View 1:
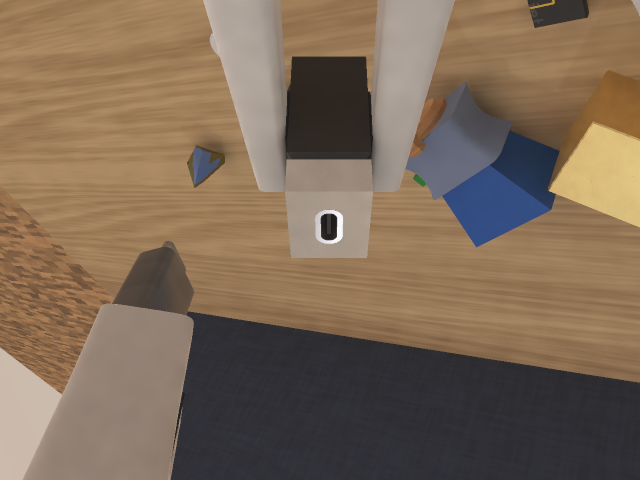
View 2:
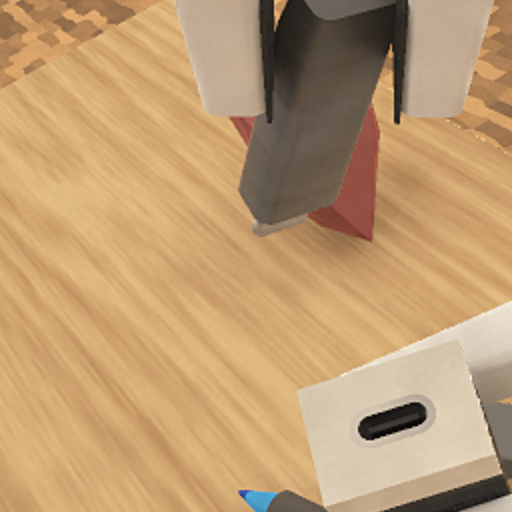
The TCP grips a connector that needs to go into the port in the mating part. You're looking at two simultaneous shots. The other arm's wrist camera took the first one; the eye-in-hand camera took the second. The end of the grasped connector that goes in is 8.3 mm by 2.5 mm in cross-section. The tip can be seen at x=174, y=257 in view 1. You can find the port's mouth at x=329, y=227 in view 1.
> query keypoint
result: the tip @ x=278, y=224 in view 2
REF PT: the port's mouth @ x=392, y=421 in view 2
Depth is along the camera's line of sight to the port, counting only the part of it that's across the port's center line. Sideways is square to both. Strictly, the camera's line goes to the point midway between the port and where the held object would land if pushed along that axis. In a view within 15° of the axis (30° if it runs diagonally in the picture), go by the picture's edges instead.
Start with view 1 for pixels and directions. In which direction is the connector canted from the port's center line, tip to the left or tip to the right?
Right
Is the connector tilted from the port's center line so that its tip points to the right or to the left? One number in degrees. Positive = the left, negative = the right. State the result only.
-4
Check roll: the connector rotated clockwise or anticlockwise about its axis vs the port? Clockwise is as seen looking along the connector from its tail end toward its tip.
Anticlockwise
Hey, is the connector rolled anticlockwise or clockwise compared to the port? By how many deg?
Anticlockwise, 17 deg
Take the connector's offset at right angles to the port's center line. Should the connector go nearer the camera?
Yes
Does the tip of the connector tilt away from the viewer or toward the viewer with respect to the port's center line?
Away
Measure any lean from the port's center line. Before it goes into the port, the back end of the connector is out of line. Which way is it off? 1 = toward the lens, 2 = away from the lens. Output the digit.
1
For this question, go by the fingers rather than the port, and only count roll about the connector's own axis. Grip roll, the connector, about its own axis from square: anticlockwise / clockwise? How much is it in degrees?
Anticlockwise, 30 deg
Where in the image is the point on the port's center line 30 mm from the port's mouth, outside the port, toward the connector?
x=329, y=366
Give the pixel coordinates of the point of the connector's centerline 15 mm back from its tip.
x=156, y=297
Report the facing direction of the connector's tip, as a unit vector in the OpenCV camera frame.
[0.01, -0.50, 0.87]
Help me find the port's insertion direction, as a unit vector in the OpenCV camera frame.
[0.00, -0.83, 0.56]
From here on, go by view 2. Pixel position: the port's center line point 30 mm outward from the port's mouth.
x=338, y=325
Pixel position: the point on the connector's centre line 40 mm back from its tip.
x=339, y=20
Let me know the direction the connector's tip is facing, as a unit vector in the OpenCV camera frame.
[-0.21, 0.55, 0.81]
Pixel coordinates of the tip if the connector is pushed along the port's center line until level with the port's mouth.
x=282, y=231
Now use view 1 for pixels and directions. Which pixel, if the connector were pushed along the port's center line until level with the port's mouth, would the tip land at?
x=176, y=249
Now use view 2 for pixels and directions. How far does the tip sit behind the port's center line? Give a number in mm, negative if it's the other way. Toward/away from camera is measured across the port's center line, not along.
33.0
